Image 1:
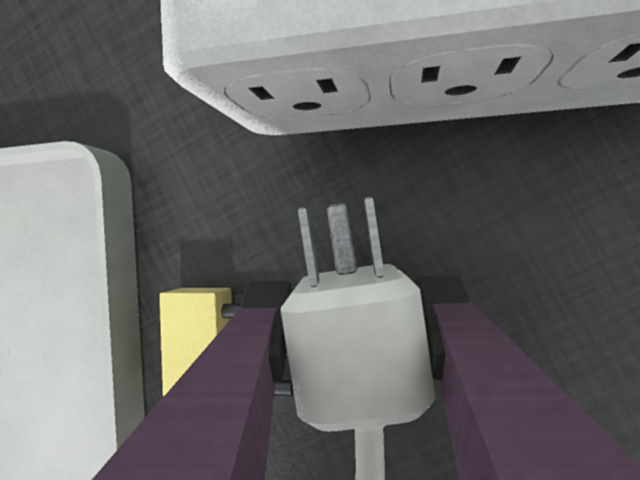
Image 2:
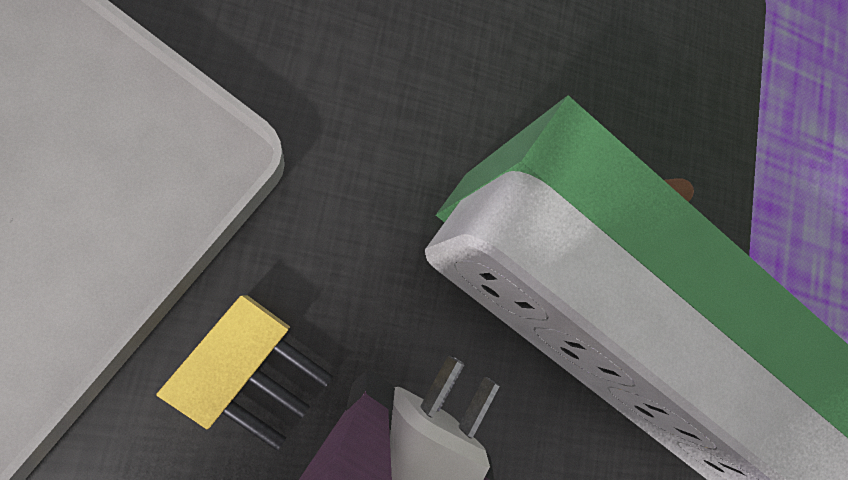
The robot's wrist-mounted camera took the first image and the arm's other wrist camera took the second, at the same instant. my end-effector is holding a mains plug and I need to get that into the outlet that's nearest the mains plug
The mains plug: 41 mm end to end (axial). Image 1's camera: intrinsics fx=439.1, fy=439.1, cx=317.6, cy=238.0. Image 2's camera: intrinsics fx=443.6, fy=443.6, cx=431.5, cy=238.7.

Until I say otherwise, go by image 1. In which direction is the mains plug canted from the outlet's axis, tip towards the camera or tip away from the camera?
Towards

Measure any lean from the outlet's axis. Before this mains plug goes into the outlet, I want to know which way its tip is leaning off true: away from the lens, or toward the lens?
Toward the lens

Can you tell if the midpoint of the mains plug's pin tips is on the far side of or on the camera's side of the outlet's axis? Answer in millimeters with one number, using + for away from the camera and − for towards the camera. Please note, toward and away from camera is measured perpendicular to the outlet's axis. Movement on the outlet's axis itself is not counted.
+3

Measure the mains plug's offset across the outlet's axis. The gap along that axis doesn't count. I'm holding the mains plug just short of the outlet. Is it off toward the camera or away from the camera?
It's off away from the camera.
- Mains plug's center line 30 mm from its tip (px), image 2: (410, 466)
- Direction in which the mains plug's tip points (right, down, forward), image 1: [-0.15, -0.99, -0.04]
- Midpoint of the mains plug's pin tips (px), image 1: (335, 203)

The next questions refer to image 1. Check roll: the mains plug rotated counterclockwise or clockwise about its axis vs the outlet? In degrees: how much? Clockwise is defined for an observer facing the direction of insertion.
Clockwise, 7°

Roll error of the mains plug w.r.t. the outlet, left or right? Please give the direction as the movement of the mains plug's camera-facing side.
Right
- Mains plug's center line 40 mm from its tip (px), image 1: (364, 392)
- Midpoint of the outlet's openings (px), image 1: (300, 97)

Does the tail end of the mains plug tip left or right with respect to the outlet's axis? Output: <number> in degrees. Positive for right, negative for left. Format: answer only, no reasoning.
+6

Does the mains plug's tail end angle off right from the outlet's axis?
Yes
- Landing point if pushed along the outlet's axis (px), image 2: (506, 302)
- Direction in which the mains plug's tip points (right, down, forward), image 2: [0.50, -0.85, 0.18]
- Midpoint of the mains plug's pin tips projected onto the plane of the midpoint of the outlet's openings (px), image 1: (331, 101)
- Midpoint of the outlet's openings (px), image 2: (498, 291)
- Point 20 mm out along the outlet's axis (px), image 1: (304, 198)

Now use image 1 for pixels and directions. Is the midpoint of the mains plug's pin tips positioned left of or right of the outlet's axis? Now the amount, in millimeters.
Right, 6 mm
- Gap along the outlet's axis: 21 mm
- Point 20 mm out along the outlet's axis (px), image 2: (458, 352)
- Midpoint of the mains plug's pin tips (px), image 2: (466, 364)

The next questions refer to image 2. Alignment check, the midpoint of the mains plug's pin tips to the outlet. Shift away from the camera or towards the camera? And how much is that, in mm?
Towards, 6 mm
